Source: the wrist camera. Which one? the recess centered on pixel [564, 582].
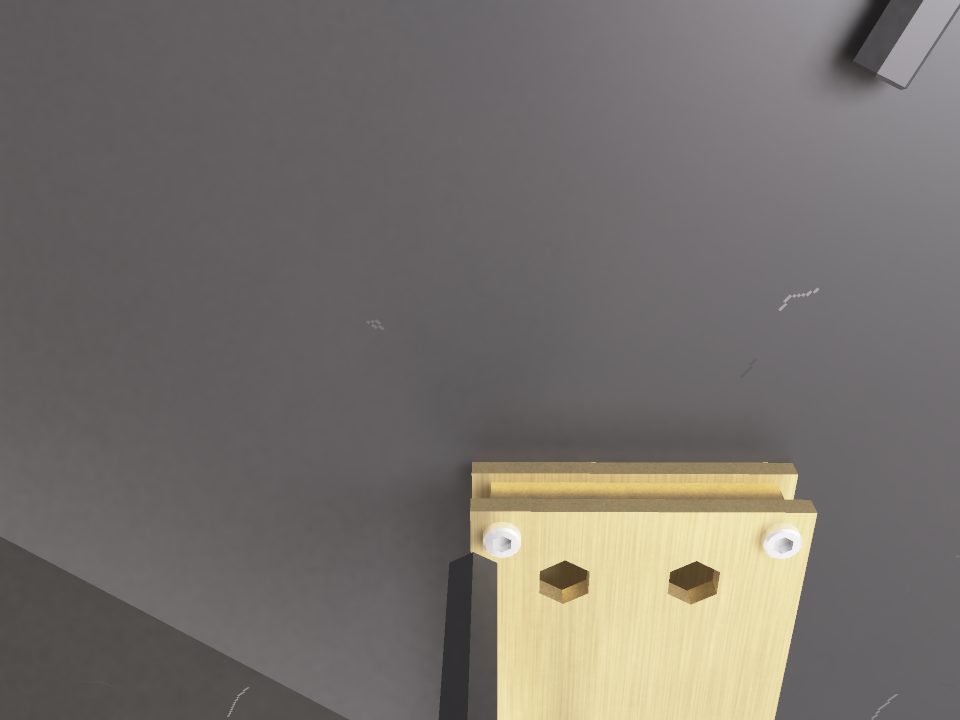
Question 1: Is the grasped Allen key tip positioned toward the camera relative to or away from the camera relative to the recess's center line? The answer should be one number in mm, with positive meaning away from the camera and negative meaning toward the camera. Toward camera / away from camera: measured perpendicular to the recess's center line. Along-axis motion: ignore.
-8
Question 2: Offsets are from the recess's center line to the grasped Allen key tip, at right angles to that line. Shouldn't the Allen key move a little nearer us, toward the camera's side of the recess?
No
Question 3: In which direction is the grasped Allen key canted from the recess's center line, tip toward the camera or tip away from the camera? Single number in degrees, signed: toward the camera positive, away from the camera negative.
0.0
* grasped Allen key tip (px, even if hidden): (473, 571)
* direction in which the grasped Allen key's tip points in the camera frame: [0.02, -0.47, 0.88]
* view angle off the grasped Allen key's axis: 41.2 degrees
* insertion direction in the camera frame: [0.02, -0.47, 0.88]
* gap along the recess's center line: 6 mm
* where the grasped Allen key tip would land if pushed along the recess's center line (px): (474, 549)
